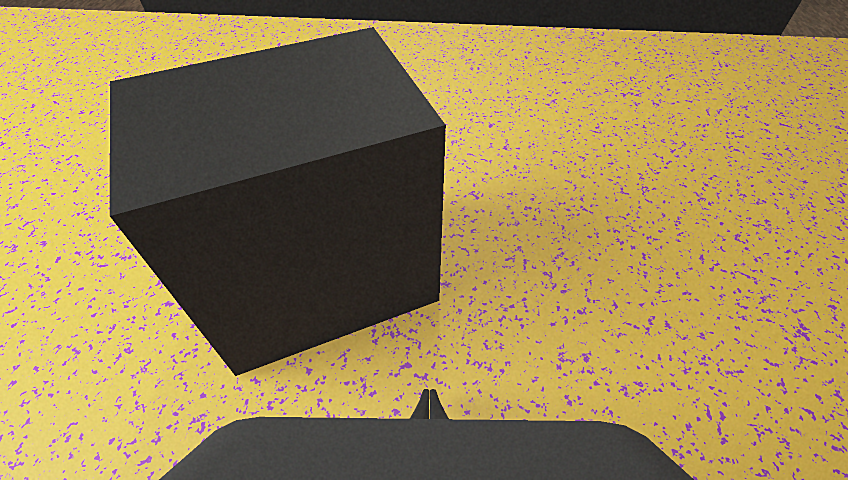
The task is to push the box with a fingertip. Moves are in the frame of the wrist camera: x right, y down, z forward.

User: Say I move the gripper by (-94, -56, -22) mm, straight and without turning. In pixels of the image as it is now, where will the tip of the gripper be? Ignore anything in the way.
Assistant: (120, 238)

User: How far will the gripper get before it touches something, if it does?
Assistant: About 66 mm
